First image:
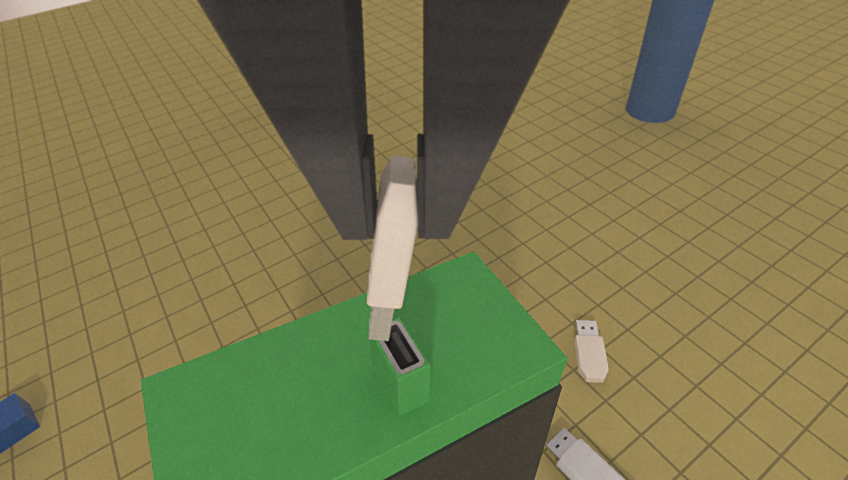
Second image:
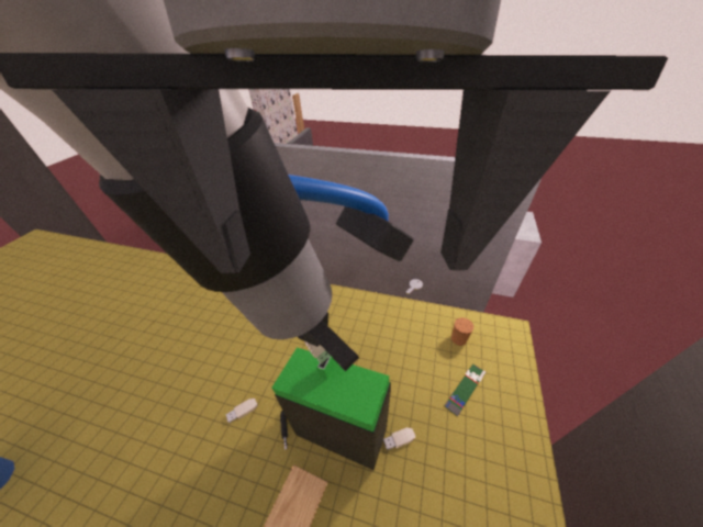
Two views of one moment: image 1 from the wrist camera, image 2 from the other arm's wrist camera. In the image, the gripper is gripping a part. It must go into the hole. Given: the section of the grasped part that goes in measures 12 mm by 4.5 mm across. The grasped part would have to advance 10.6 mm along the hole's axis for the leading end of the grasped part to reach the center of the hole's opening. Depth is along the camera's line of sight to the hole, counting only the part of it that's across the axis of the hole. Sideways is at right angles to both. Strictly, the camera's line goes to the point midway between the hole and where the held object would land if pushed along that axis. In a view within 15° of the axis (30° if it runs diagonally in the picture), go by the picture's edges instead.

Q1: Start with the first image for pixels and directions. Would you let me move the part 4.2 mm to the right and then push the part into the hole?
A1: No. Tilt the part's tail end 9° to the left and 4° nearer to the camera, pivoting on its tip. Turn it 27° anticlockwise, as seen from its tail end. Then make that move, and push it straight in.
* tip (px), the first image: (379, 319)
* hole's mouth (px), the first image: (398, 346)
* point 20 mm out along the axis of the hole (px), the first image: (397, 291)
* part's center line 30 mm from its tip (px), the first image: (396, 213)
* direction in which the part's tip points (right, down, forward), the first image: [-0.16, 0.77, 0.62]
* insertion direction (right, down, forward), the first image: [-0.02, 0.73, 0.68]
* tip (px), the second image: (324, 358)
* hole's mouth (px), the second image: (324, 361)
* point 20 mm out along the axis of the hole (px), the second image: (320, 350)
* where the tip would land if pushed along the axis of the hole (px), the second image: (326, 364)
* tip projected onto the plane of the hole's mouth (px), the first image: (381, 347)

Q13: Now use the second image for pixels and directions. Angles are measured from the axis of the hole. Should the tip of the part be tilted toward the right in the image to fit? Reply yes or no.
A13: no
